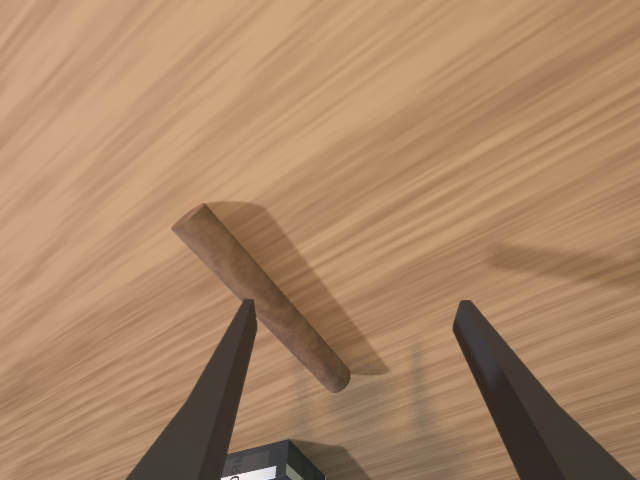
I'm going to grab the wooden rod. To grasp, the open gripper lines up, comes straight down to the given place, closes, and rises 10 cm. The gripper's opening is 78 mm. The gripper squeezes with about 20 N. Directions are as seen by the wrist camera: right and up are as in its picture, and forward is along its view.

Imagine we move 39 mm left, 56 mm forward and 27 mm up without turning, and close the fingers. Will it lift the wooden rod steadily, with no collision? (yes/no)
no

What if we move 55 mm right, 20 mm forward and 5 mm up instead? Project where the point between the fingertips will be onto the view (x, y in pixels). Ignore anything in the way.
[472, 291]

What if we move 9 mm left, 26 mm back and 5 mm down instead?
[336, 348]

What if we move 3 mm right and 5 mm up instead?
[362, 299]

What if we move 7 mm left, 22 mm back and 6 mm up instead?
[342, 310]

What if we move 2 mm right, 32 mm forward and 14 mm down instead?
[351, 326]

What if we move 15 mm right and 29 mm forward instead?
[379, 298]

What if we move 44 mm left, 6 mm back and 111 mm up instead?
[239, 17]

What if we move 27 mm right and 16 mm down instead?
[425, 355]
